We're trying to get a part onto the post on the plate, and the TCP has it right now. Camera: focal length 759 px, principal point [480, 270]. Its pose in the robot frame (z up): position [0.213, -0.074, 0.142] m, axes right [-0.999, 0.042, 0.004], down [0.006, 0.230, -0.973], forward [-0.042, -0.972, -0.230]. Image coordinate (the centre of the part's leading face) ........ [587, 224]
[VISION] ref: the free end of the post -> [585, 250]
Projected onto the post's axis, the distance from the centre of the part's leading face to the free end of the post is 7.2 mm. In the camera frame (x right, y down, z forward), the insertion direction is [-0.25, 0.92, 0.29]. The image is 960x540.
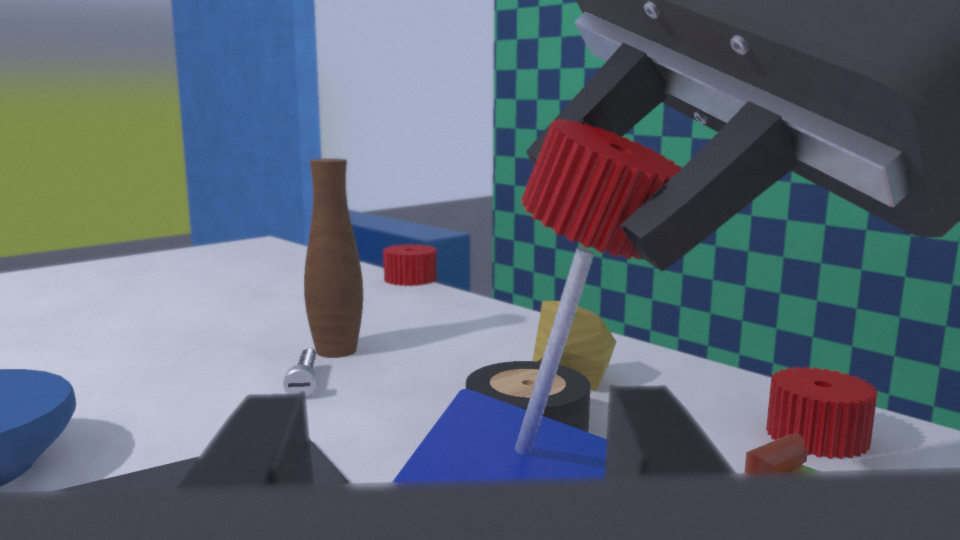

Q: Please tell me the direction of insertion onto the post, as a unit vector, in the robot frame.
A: [0.25, -0.07, -0.97]

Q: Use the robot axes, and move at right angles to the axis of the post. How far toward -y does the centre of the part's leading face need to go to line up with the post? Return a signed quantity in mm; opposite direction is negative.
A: -1

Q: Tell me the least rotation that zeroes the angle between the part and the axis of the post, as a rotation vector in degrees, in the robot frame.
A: [6, 5, 1]

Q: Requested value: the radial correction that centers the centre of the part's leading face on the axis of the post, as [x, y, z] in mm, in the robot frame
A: [-1.4, 1.3, -0.5]

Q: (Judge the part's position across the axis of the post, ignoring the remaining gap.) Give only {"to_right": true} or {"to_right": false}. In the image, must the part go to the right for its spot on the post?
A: {"to_right": true}

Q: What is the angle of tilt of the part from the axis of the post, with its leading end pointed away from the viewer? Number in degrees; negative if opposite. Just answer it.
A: 5.1

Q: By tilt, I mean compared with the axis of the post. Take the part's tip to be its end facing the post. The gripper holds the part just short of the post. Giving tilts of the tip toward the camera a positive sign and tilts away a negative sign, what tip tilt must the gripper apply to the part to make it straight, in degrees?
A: +5.1°

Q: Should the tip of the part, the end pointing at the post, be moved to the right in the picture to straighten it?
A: Yes

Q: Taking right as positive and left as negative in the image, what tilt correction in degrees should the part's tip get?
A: 6.0°

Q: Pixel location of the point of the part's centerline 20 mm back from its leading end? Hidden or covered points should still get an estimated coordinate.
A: [615, 160]

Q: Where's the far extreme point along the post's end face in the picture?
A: [586, 248]

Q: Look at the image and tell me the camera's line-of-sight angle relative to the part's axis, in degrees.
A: 73.9°

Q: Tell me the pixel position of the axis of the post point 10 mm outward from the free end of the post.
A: [595, 217]

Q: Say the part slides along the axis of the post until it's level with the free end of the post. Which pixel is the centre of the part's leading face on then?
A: [579, 248]

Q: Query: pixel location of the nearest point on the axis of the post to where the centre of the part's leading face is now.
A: [592, 227]
